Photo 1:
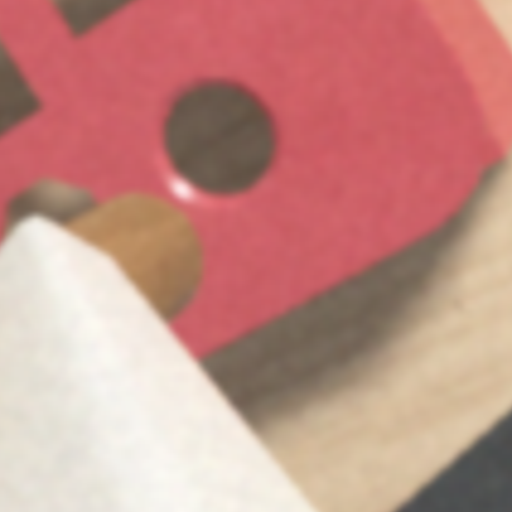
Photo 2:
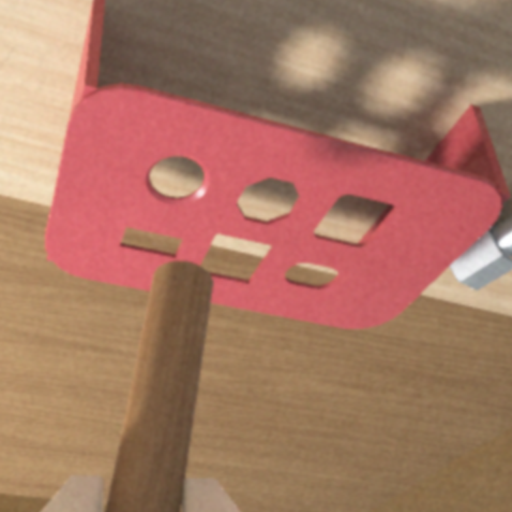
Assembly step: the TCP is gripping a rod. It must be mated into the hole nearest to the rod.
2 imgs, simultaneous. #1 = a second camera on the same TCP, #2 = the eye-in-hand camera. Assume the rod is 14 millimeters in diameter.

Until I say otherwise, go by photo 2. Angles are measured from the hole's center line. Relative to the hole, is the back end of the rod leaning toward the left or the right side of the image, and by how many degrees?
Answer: Toward the left side, 8 degrees
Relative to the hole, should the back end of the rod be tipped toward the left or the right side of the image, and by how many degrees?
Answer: Toward the right side, 8 degrees
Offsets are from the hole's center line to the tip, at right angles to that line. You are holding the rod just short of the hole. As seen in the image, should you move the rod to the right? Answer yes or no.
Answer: No
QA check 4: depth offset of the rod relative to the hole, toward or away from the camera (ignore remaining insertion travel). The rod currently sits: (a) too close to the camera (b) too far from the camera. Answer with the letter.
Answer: a
